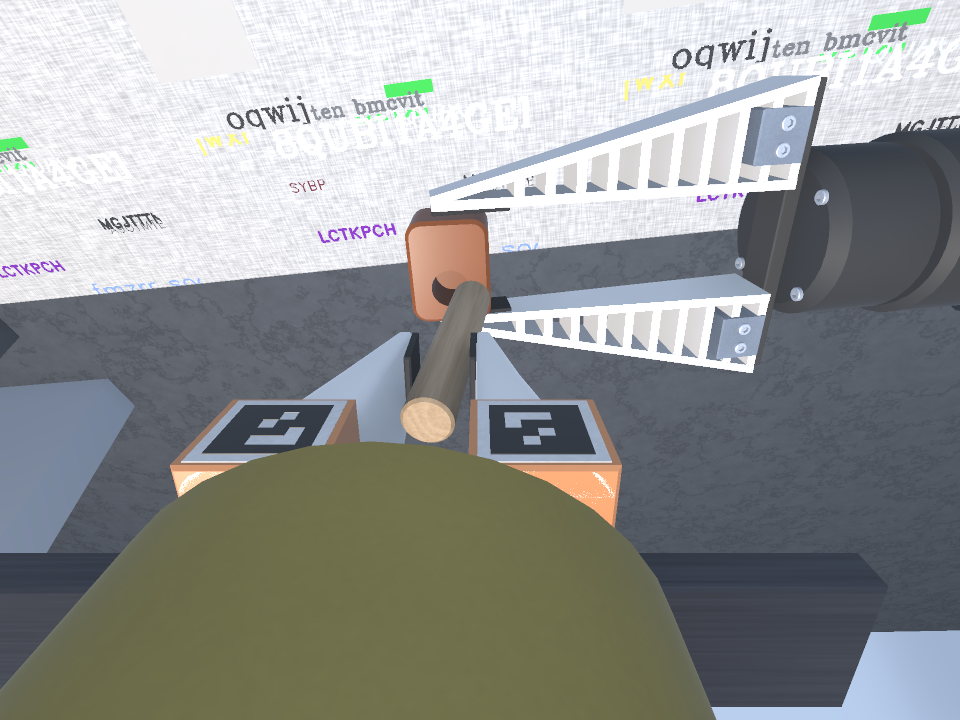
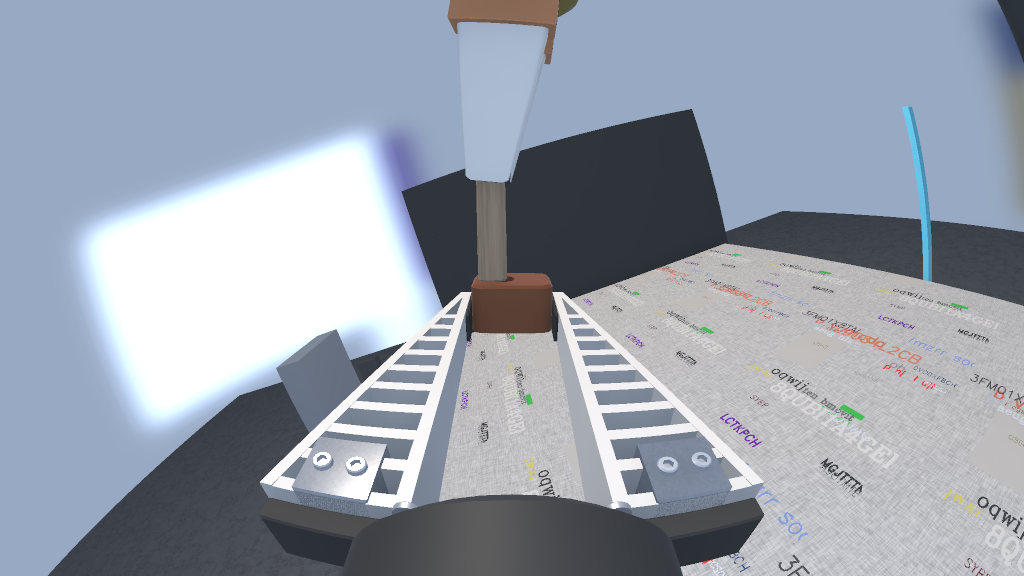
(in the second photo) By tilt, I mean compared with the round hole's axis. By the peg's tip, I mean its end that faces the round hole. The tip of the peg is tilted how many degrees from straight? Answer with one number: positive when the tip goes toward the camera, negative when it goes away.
+8°
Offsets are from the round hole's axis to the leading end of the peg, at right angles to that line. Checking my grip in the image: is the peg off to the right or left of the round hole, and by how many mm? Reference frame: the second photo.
Left, 3 mm
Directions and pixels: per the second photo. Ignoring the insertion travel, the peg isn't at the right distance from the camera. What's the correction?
Move it farther from the camera.
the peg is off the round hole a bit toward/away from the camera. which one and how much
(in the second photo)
toward, 7 mm
